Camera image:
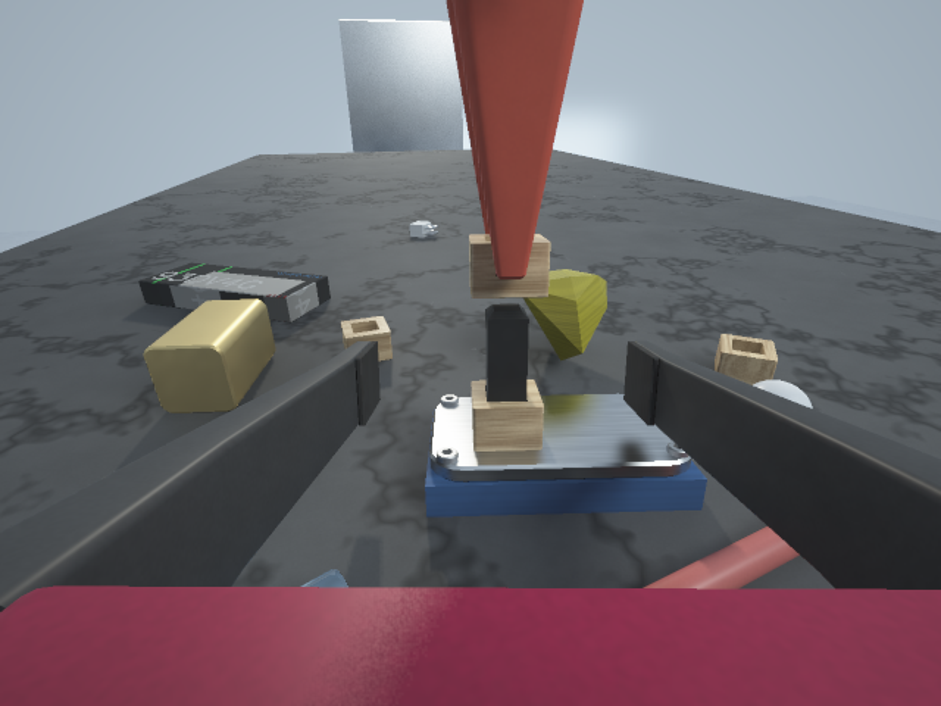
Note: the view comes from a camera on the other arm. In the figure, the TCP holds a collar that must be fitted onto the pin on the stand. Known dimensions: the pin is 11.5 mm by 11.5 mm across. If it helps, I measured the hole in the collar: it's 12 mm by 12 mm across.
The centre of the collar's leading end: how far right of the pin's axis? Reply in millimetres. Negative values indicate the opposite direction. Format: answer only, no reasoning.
0.0
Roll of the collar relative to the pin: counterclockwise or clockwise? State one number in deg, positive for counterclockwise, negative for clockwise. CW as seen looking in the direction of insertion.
0
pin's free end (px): (506, 307)
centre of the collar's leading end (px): (506, 289)
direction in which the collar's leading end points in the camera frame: [0.01, 0.94, 0.34]
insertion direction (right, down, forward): [0.01, 0.94, 0.34]
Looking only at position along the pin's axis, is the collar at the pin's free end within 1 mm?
no
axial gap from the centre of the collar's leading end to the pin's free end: 5.1 mm
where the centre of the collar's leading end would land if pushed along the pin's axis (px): (506, 307)
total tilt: 0°
